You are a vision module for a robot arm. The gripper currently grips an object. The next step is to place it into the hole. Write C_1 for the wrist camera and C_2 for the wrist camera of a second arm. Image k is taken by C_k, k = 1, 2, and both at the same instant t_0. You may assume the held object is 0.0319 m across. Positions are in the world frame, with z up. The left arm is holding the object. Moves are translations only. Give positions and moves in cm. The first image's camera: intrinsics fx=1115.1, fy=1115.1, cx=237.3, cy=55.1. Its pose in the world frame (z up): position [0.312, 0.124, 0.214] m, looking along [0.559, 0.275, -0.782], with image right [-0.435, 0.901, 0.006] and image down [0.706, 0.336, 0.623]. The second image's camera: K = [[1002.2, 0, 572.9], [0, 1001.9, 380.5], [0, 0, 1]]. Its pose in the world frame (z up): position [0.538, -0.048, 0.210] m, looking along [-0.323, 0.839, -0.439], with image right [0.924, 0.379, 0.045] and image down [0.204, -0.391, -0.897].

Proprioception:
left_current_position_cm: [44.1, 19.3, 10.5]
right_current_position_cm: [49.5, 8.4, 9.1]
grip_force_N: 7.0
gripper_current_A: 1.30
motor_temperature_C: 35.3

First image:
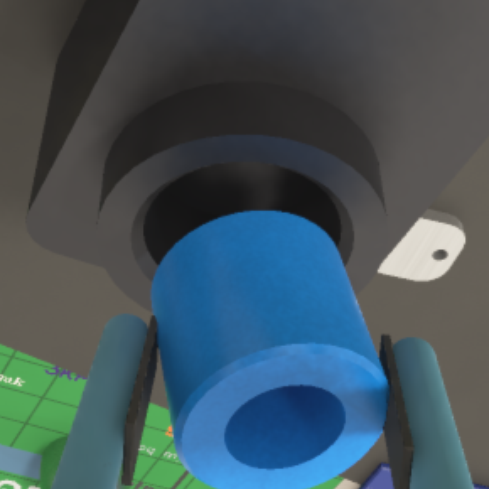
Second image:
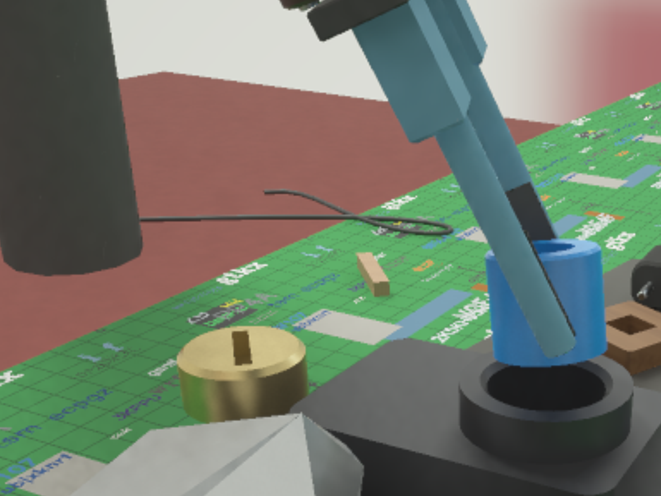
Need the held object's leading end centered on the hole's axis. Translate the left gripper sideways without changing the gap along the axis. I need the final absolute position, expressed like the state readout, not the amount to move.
[44.1, 19.2, 10.5]
